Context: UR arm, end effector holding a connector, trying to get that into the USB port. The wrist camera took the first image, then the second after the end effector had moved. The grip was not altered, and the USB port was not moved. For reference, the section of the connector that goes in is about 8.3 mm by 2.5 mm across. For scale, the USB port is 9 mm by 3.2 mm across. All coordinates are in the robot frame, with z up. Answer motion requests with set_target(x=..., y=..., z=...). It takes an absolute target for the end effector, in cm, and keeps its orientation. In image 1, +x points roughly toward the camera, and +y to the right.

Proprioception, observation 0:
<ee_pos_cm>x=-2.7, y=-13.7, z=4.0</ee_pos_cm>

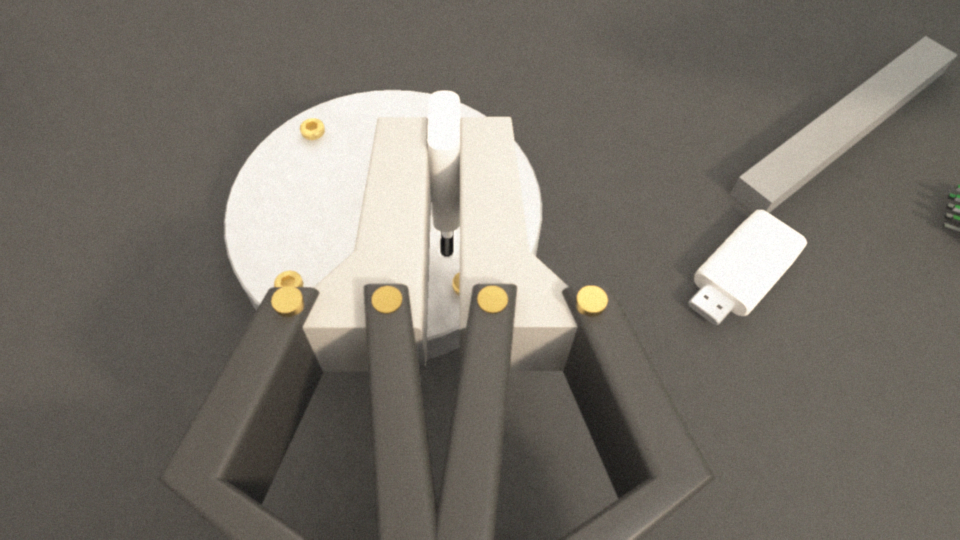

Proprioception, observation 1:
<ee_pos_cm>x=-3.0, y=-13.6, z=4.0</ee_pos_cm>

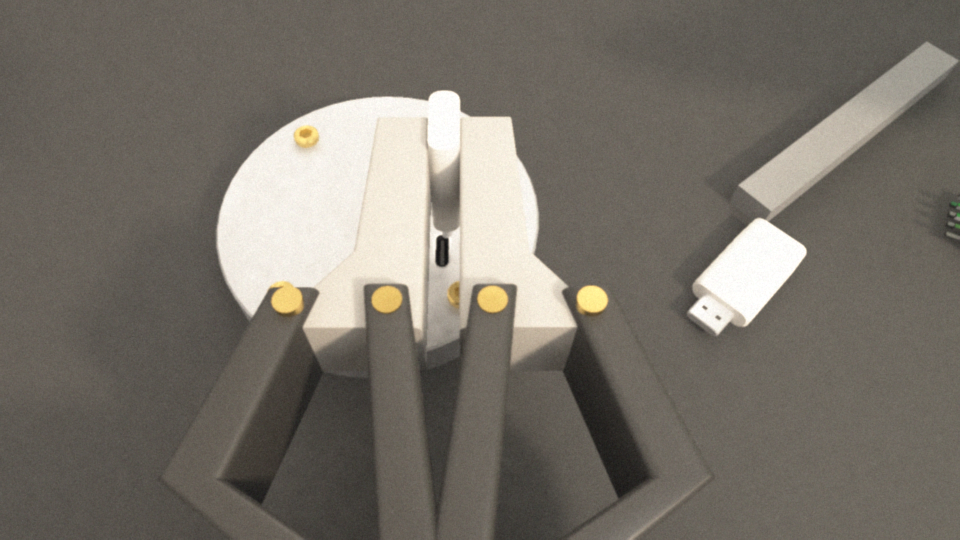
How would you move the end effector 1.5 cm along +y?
set_target(x=-3.0, y=-12.1, z=4.0)
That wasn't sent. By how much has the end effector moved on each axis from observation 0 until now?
x=-0.3, y=0.1, z=0.0
